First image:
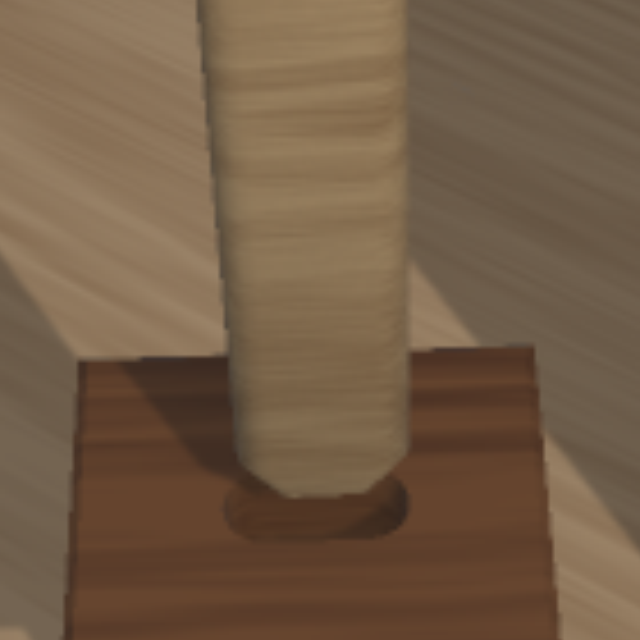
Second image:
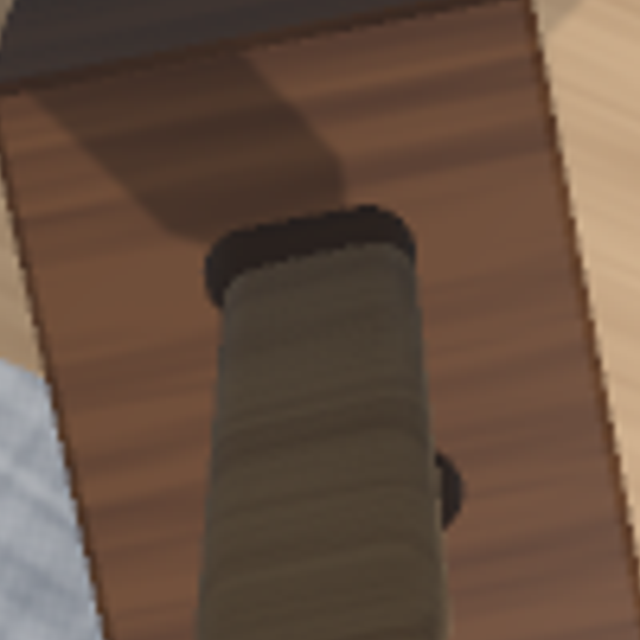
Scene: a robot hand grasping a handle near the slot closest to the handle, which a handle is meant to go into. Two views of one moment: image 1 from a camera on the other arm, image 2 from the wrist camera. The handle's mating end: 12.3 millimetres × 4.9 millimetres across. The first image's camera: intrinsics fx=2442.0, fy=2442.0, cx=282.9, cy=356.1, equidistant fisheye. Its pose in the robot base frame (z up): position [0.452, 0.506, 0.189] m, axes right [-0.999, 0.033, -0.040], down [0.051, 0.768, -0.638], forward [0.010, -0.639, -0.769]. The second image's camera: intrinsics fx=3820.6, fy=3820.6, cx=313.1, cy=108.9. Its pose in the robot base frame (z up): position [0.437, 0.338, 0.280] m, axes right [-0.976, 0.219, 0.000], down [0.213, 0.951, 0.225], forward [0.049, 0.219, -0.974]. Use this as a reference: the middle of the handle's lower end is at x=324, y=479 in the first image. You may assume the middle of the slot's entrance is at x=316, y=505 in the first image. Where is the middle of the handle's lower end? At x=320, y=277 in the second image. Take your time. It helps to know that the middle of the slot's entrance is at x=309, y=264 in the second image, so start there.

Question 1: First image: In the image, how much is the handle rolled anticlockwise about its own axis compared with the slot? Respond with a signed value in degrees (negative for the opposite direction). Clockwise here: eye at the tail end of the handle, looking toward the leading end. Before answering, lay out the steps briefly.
Across its leading end, its midline runs from x=273, y=482 to x=374, y=476
Matched to the slot, that would run from x=273, y=480 to x=374, y=477
So it's rolled about 2° anticlockwise
So: 2
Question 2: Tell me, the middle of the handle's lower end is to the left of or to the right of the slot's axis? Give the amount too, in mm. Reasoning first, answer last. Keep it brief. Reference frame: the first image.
Leading end at x=324, y=479, slot at x=316, y=505
Gap along the axis ≈ 3.2 mm
Pushed straight in, it lands at x=325, y=505
Its miss has a component of 9.2 px to the right
Scale that way ≈ 13.69 px/mm
Offset = 9.2 / 13.69 = 0.7 mm
So: Right, 0.7 mm
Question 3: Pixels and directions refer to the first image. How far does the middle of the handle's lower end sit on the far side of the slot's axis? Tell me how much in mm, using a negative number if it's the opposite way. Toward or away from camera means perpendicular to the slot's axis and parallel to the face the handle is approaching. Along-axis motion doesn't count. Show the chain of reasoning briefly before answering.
The first image: leading end at x=324, y=479, slot at x=316, y=505
The second image: leading end at x=320, y=277, slot at x=309, y=264
Let g be the gap along the axis, d the offset away from the first image's camera, and s the offset to the right in the first image
s ≈ 0.7 mm
In the first image it looks 1.9 mm out along the axis: 0.59 g + 0.81 d = 1.9
In the second image it looks 0.8 mm out along the axis: 0.26 g - 0.94 d - 0.21 s = 0.8
Solving: g = 3.3 mm, d = -0.1 mm
So: -0.1
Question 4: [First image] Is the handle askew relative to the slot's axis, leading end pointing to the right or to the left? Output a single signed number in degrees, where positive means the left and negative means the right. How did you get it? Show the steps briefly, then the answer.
Leading end at x=324, y=479
30 mm back along its center line: x=311, y=191
If it were straight, that would be at x=311, y=191
The difference has a component of 0.0 px to the left
At about 15.98 px/mm, that's 0.0 / 15.98 = 0.0 mm
Its tail end leans asin(0.0 / 30) = 0° that way
So: 0
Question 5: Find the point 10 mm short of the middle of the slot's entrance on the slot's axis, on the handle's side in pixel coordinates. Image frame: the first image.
x=311, y=420
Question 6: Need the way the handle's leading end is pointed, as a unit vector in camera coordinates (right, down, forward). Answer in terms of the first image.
[0.04, 0.64, 0.77]
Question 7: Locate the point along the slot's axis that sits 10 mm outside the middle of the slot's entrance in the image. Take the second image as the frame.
x=309, y=307
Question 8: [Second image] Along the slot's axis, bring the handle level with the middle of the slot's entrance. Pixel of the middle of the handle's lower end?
x=320, y=263
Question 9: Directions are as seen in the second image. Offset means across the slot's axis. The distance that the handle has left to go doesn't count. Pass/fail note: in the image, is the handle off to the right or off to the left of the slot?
Off to the right
